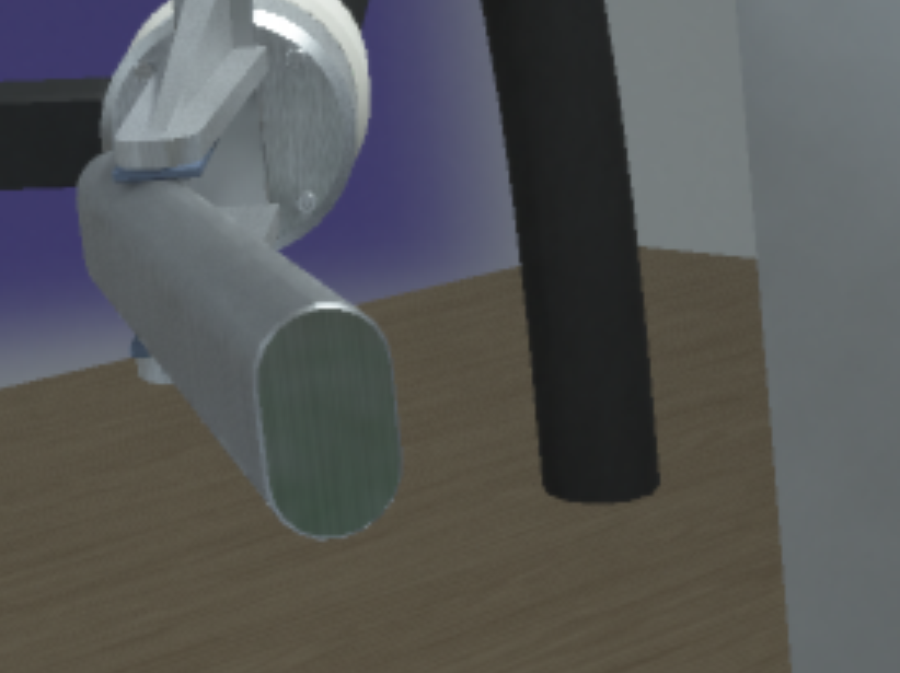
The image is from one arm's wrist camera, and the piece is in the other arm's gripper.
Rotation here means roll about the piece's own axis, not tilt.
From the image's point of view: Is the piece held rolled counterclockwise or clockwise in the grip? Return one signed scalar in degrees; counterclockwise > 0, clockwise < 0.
2
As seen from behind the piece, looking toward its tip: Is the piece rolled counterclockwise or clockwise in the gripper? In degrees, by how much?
clockwise, 2 degrees
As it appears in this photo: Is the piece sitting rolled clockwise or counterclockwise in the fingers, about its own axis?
counterclockwise
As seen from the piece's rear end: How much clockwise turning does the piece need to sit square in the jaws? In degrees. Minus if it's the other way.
-2
